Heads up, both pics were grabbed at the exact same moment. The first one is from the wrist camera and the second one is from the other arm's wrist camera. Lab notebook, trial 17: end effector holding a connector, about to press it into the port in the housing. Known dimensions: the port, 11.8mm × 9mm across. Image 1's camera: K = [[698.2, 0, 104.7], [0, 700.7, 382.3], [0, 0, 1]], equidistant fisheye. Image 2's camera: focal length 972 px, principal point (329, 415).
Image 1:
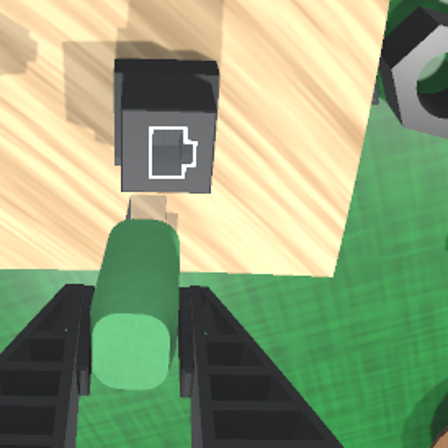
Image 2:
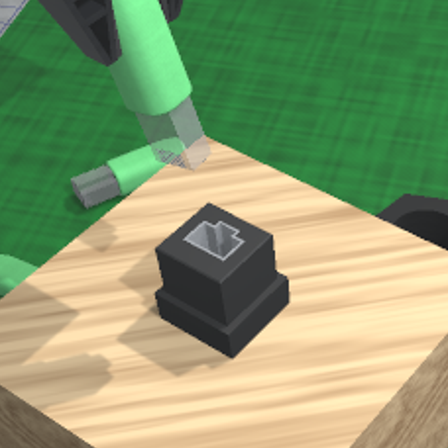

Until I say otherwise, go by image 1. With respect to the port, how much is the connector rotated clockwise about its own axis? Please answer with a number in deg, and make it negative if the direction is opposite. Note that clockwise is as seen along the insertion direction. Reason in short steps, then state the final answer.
Across its tip, its midline runs from (124, 222) to (171, 224)
Matched to the port, that would run from (124, 222) to (171, 224)
So it's rolled about 0°
Answer: 0
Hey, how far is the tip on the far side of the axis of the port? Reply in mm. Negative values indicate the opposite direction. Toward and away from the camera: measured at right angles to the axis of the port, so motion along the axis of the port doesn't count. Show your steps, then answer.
Image 1: tip at (147, 223), port at (167, 153)
Image 2: tip at (184, 158), port at (213, 240)
Let g be the gap along the axis, d the offset away from image 1's camera, and s the offset to the right in image 1
s ≈ -4.4 mm
In image 1 it looks 13.0 mm out along the axis: 0.48 g + 0.88 d + 0.03 s = 13.0
In image 2 it looks 18.8 mm out along the axis: 0.73 g - 0.47 d + 0.5 s = 18.8
Solving: g = 28.4 mm, d = -0.6 mm
Answer: -0.6
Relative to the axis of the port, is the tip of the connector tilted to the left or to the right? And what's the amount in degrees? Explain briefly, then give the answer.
Tip at (147, 223)
30 mm back along its center line: (138, 296)
If it were straight, that would be at (148, 333)
The difference has a component of 8.5 px to the left
At about 6.57 px/mm, that's 8.5 / 6.57 = 1.3 mm
Its back end leans asin(1.3 / 30) = 2° that way, so its tip points to the right
Answer: right, 2°
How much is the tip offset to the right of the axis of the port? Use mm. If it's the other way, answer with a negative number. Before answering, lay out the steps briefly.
Tip at (147, 223), port at (167, 153)
Gap along the axis ≈ 28.6 mm
Pushed straight in, it lands at (147, 151)
Its miss has a component of 20.1 px to the left
Scale that way ≈ 4.54 px/mm
Offset = 20.1 / 4.54 = 4.4 mm
Answer: -4.4
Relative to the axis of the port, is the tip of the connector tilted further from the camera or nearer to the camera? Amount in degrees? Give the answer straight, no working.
further, 13°
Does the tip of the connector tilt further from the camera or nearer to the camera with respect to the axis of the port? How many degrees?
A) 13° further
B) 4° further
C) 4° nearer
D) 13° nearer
A
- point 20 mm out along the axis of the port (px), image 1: (170, 201)
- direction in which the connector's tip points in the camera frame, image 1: [0.10, -0.56, 0.82]
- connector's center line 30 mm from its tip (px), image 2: (132, 33)
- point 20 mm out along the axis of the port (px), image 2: (203, 177)
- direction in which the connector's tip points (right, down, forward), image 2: [0.24, 0.64, 0.73]
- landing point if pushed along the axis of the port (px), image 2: (201, 250)
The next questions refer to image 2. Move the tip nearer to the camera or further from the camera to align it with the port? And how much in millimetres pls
further, 2.8 mm
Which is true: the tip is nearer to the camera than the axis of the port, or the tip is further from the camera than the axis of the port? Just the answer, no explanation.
nearer
